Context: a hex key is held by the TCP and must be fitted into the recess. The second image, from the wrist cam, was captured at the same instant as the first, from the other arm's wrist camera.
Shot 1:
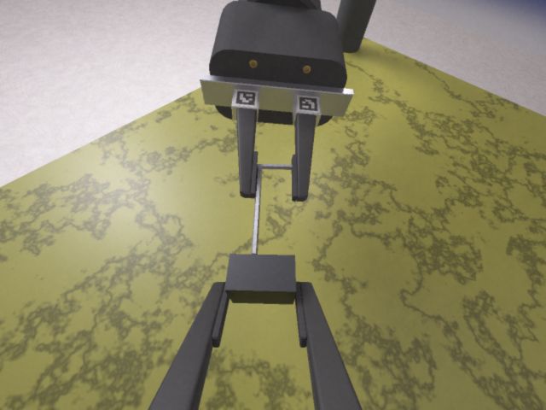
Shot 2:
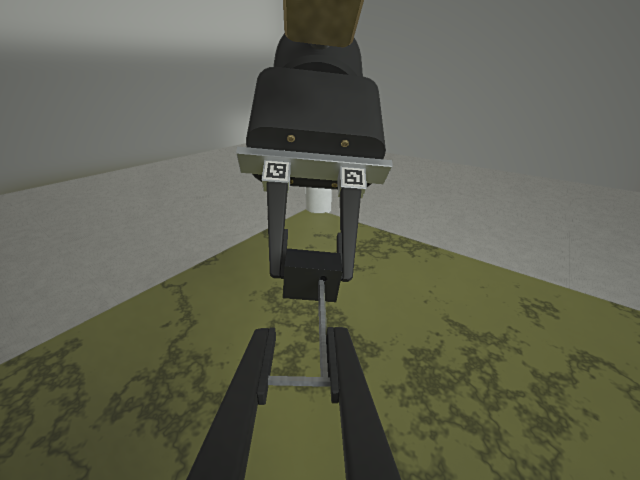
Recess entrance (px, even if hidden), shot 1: (251, 259)
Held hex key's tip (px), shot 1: (254, 254)
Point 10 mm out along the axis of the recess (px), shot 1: (252, 240)
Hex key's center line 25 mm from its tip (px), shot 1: (257, 209)
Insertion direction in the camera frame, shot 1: [-0.03, 0.82, -0.58]
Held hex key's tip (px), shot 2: (320, 281)
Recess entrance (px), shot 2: (323, 279)
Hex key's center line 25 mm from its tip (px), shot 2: (322, 317)
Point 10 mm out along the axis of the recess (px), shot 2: (323, 292)
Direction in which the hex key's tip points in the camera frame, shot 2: [-0.02, -0.49, 0.87]
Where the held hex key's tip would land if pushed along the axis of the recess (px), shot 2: (320, 278)
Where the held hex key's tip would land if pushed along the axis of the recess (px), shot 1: (253, 259)
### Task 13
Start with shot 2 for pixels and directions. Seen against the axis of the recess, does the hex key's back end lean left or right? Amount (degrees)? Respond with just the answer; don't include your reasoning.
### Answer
1° right
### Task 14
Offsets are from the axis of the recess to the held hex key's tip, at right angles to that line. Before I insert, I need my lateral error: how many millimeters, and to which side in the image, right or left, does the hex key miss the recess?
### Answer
1.3 mm, left
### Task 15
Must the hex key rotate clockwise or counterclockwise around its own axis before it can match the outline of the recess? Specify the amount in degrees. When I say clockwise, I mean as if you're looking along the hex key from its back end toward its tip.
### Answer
Can't tell exactly from this view: somewhere between 29° clockwise and 19° counterclockwise. A closer look or another angle would help.
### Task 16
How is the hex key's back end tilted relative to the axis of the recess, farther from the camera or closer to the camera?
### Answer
Closer
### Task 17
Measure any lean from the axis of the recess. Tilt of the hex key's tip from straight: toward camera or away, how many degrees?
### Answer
Away, 3°
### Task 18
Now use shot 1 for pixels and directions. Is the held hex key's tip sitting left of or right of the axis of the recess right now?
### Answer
Right
